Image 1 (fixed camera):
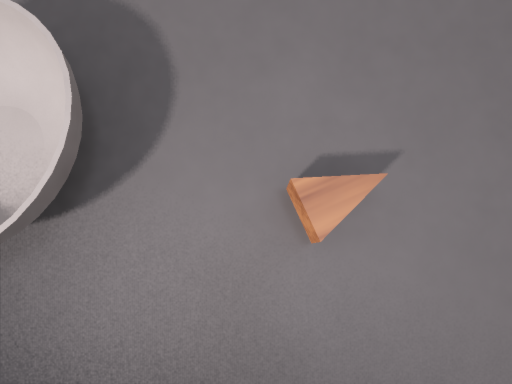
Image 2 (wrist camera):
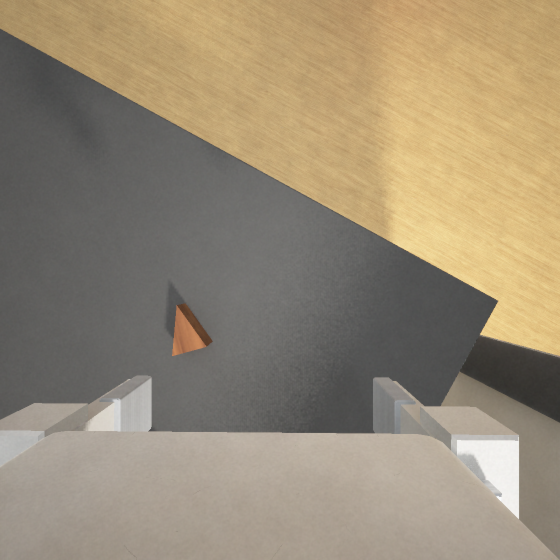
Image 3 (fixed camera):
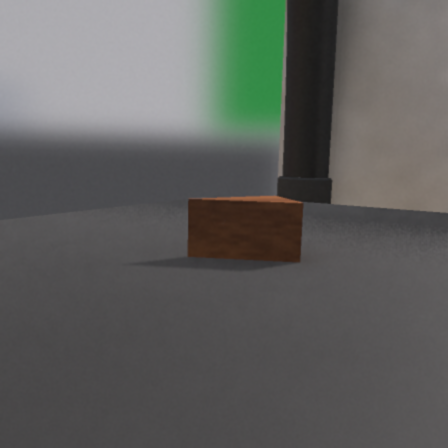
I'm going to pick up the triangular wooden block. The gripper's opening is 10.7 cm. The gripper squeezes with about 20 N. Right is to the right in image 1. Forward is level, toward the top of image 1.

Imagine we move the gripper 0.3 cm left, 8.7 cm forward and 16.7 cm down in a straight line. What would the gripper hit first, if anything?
Nothing
